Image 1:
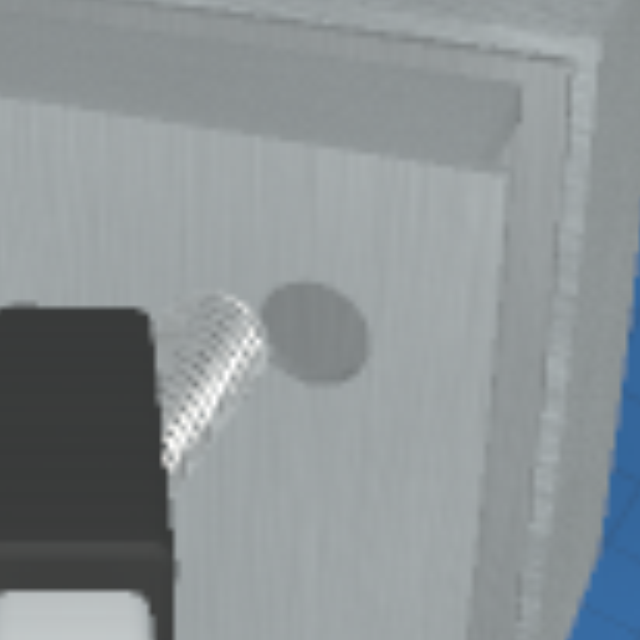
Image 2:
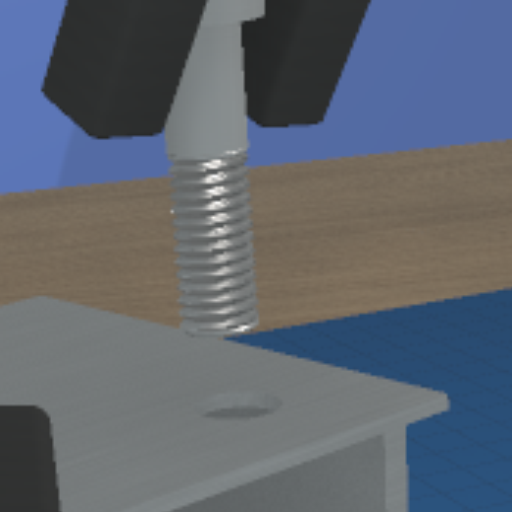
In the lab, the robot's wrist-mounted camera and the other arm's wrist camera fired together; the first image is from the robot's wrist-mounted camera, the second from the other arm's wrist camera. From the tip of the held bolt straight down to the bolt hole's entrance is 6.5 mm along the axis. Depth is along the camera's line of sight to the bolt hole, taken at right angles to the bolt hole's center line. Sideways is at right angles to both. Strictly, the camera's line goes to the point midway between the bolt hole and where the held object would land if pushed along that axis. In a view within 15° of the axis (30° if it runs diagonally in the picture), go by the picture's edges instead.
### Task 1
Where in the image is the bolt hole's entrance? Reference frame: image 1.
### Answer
(313, 334)
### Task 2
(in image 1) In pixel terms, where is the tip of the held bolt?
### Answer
(218, 337)
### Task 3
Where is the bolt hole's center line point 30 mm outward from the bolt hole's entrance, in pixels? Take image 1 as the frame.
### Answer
(146, 574)
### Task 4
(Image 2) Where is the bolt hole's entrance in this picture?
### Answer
(237, 405)
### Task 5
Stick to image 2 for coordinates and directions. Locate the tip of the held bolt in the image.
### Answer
(219, 327)
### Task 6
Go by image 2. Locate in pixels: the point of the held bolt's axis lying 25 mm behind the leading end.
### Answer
(201, 70)
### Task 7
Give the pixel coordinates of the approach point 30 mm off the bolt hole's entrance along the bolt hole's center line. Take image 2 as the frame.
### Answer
(221, 92)
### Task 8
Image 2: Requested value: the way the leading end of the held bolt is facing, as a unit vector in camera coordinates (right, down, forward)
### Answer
[0.11, 0.94, 0.31]
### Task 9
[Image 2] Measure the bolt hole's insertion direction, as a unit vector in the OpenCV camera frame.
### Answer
[0.10, 0.94, 0.32]
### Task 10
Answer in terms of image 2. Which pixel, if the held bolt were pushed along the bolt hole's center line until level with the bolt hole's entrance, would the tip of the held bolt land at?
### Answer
(223, 390)
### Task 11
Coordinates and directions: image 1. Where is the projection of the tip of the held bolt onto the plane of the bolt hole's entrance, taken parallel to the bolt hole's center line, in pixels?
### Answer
(252, 294)
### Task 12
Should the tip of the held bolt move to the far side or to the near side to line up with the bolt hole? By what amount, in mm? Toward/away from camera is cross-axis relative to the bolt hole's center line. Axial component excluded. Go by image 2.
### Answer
Near side, 5 mm
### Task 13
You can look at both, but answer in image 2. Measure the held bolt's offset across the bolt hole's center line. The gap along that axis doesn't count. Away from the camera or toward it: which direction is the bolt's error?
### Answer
Away from the camera.
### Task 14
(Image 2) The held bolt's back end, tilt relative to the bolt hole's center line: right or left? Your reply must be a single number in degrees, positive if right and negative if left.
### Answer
-0.9
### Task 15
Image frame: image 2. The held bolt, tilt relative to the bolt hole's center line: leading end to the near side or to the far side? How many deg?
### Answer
0.0°
